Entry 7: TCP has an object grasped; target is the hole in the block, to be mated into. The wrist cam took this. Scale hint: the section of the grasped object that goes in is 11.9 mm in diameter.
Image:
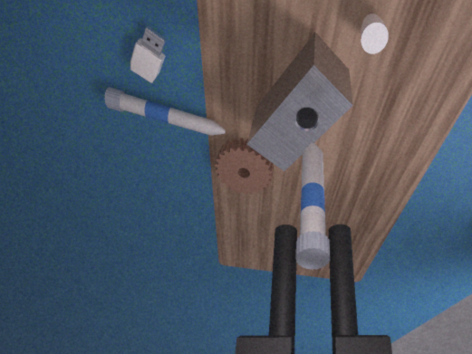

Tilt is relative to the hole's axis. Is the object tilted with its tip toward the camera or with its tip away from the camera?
It's tilted 2° with its tip away from the camera.

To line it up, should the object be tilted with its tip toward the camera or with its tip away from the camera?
Tilt it 2° with its tip toward the camera.

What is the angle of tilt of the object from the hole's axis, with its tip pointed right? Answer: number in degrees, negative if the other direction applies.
-1

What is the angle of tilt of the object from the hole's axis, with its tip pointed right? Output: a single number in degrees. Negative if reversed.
-1
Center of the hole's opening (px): [306, 119]
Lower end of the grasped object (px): [312, 145]
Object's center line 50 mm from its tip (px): [312, 200]
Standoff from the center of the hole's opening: 28.4 mm
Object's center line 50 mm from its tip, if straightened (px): [310, 202]
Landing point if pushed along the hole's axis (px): [313, 119]
